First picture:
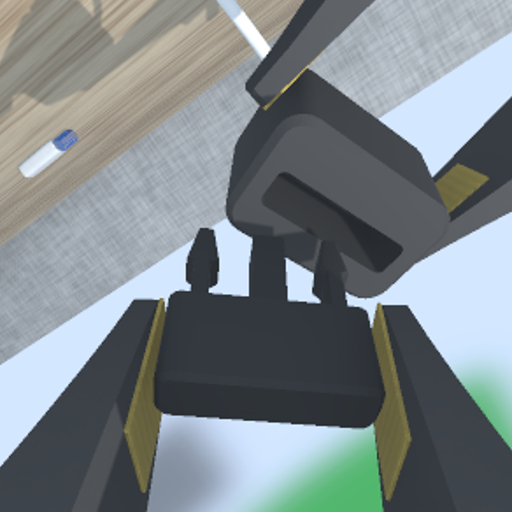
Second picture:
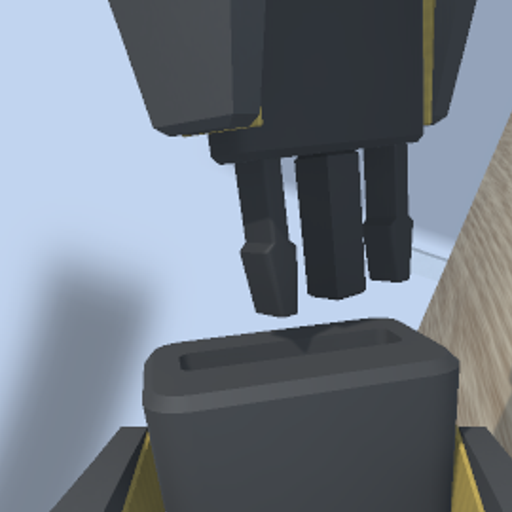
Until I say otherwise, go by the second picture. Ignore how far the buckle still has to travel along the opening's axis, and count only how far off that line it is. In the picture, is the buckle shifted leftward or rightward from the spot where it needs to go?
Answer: It's shifted rightward.
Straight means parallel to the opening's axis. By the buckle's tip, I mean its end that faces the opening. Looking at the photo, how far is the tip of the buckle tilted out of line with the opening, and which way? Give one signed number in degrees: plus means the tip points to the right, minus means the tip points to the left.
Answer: 2°
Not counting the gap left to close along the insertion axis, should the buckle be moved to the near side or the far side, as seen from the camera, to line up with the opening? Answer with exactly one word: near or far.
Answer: near
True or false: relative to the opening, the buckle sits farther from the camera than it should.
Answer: True
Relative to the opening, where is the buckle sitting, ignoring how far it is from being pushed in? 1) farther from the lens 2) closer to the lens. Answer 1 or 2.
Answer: 1
